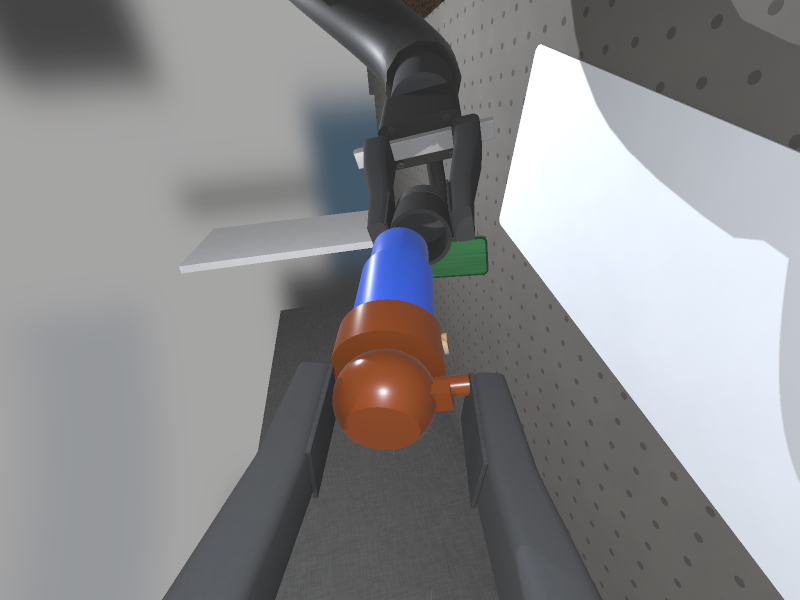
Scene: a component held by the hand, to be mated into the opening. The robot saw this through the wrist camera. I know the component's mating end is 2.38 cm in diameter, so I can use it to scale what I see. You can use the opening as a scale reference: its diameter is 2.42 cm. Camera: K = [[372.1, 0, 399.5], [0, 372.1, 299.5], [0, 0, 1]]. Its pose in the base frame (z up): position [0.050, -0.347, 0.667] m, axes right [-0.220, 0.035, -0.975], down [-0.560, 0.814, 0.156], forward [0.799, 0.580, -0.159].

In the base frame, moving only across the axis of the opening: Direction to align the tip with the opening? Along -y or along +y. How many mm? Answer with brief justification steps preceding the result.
Move right ≈ 7.5 mm, along [-0.31, 0.16, -0.94]
Move to the far side ≈ -3.2 mm, along [0.05, 0.99, 0.15]
y: 7.5 × 0.16 + -3.2 × 0.99 = -2.0 mm
Answer: 2.0 mm -y
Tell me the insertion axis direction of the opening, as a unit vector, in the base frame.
[0.95, 0.00, -0.31]
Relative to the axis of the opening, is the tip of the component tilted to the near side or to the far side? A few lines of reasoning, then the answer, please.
Tip at (400,250)
50 mm back along its center line: (391,333)
If it were straight, that would be at (385,325)
The difference has a component of 7.2 px to the far side
At about 2.37 px/mm, that's 7.2 / 2.37 = 3.0 mm
Its tail end leans asin(3.0 / 50) = 3° that way, so its tip points to the near side
Answer: near side
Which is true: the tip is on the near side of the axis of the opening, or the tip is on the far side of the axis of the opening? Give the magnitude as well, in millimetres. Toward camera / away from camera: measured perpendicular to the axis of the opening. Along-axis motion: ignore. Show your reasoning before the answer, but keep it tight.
Tip at (400,250), opening at (420,239)
Gap along the axis ≈ 7.5 mm
Pushed straight in, it lands at (402,242)
Its miss has a component of 6.6 px to the far side
Scale that way ≈ 2.05 px/mm
Offset = 6.6 / 2.05 = 3.2 mm
Answer: 3.2 mm to the far side
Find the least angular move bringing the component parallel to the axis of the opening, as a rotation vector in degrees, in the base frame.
[1, 2, 4]
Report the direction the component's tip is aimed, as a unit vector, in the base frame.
[0.96, -0.07, -0.28]
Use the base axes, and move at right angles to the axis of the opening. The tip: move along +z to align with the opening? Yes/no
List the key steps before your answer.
Move right ≈ 7.5 mm, along [-0.31, 0.16, -0.94]
Move to the far side ≈ -3.2 mm, along [0.05, 0.99, 0.15]
z: 7.5 × -0.94 + -3.2 × 0.15 = -7.5 mm
Answer: no
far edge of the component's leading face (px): (397,272)
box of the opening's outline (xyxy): [392, 212, 447, 263]
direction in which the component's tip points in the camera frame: [0.06, -0.64, 0.77]
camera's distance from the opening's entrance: 16.5 cm
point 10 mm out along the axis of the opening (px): (418,249)
